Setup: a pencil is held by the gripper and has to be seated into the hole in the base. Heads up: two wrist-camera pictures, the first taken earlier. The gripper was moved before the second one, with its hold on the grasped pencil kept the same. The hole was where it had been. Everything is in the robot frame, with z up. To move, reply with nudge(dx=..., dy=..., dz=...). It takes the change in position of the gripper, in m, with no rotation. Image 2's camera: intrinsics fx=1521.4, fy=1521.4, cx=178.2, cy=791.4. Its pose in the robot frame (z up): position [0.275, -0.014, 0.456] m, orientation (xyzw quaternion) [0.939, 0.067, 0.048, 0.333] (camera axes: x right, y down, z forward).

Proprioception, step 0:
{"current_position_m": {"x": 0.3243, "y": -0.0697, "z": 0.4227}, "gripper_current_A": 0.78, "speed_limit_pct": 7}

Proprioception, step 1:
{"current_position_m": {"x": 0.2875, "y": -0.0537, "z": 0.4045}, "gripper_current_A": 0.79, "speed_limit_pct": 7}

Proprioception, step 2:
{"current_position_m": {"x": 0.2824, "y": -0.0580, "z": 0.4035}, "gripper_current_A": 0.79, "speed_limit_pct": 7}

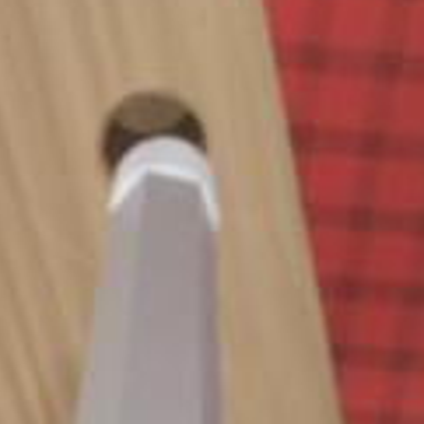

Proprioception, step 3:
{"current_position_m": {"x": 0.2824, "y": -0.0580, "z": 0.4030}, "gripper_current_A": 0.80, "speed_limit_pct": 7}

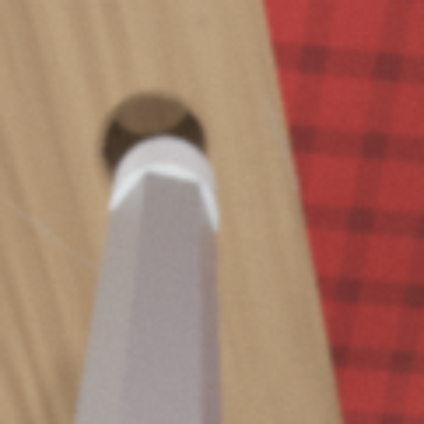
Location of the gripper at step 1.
{"x": 0.2875, "y": -0.0537, "z": 0.4045}
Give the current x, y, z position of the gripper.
{"x": 0.2824, "y": -0.0580, "z": 0.4030}
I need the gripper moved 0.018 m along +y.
nudge(dx=0.0000, dy=0.0180, dz=0.0000)
